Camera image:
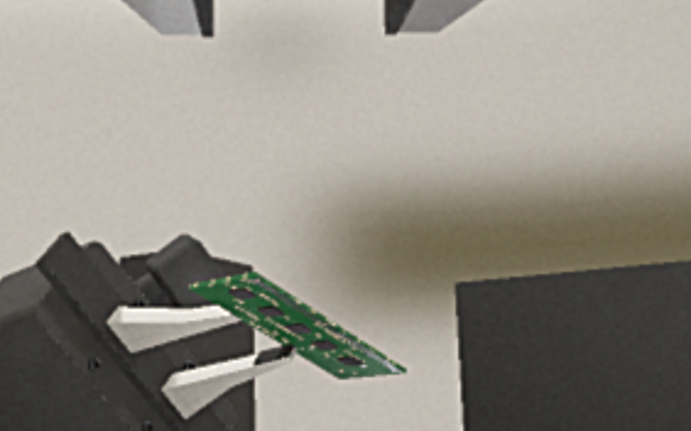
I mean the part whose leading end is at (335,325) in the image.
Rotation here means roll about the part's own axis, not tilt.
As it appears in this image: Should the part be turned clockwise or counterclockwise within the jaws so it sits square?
Clockwise

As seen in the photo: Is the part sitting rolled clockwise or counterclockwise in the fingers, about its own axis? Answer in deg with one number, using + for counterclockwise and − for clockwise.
24

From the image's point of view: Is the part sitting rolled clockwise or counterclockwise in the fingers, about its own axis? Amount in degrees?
Counterclockwise, 24°
